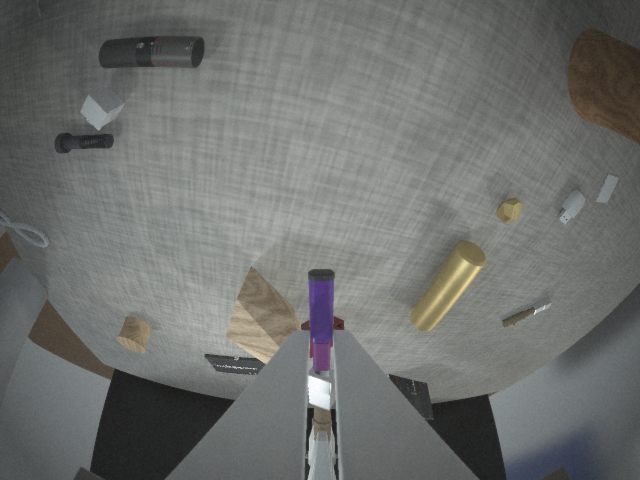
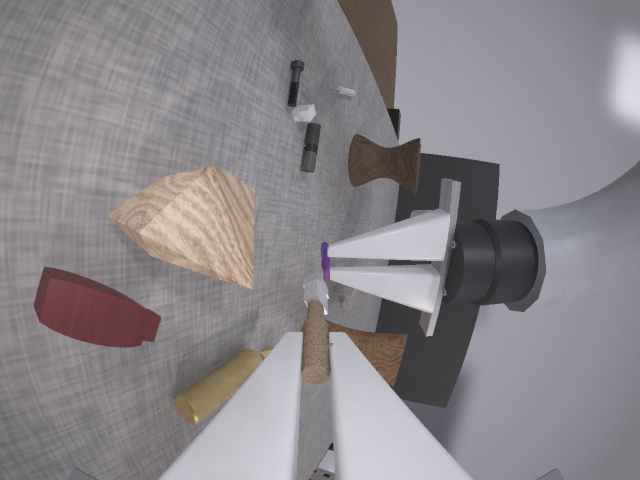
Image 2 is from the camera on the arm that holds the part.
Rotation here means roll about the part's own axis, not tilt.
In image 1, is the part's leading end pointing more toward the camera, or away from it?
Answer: Toward

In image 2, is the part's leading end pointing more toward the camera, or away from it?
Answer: Away

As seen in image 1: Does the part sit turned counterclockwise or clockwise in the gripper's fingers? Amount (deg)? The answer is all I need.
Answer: 27° clockwise
